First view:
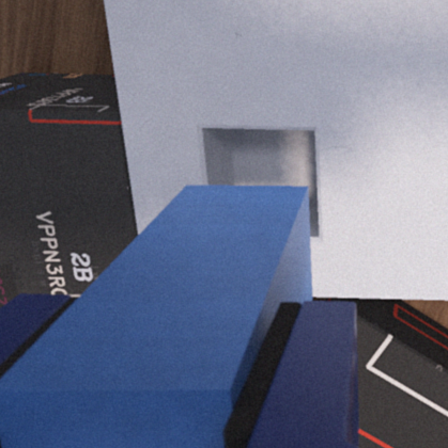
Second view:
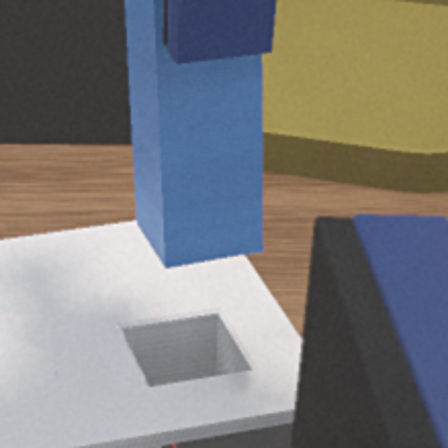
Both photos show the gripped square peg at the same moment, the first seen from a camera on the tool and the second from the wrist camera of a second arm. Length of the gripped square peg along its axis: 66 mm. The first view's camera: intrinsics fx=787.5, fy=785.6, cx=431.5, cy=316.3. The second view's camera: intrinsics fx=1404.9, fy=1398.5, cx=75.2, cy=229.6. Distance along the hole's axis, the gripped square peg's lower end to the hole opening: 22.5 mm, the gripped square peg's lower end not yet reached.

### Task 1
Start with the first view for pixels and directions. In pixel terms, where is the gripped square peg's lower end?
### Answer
(251, 242)
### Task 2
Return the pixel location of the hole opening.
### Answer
(261, 185)
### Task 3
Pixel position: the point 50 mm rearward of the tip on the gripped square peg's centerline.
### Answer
(174, 394)
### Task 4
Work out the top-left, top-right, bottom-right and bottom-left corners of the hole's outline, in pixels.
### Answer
(200, 128), (314, 131), (318, 238), (211, 235)
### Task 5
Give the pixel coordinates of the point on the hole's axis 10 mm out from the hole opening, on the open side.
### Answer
(249, 201)
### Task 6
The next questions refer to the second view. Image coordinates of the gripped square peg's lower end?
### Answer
(198, 237)
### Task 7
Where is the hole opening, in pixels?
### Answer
(185, 345)
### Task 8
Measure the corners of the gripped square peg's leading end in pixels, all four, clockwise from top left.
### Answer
(136, 224), (229, 208), (263, 251), (165, 269)
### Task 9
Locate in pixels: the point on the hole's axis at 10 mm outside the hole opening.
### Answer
(186, 303)
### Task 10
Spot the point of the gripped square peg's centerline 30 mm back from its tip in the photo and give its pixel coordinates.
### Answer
(194, 90)
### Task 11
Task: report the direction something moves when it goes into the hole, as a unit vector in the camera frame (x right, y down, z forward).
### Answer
[0.02, 0.86, 0.51]
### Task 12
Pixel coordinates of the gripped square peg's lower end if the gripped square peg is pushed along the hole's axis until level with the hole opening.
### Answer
(195, 335)
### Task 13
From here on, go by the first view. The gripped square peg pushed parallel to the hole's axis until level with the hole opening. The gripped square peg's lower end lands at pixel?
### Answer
(278, 201)
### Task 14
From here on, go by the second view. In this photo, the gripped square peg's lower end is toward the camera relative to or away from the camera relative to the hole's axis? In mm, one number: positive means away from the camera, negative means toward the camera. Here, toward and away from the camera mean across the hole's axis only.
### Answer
+3.7
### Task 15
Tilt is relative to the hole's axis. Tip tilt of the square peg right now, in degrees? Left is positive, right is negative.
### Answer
-3°
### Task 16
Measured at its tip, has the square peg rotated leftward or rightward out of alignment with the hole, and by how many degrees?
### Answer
Rightward, 3°
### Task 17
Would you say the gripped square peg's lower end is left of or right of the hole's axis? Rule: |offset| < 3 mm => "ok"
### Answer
ok
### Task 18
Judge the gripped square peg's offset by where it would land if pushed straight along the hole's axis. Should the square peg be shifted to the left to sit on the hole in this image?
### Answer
Yes
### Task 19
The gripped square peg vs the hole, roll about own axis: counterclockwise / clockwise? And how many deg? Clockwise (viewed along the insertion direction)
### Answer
0°
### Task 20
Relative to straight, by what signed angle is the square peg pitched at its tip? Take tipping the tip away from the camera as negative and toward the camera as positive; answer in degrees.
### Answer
+3°
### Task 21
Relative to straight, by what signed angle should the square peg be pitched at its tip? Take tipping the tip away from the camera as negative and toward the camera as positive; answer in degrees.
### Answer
-3°
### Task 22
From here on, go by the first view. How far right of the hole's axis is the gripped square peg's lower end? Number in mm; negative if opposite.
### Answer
+2.8
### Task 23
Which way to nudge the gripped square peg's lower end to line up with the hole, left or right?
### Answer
left
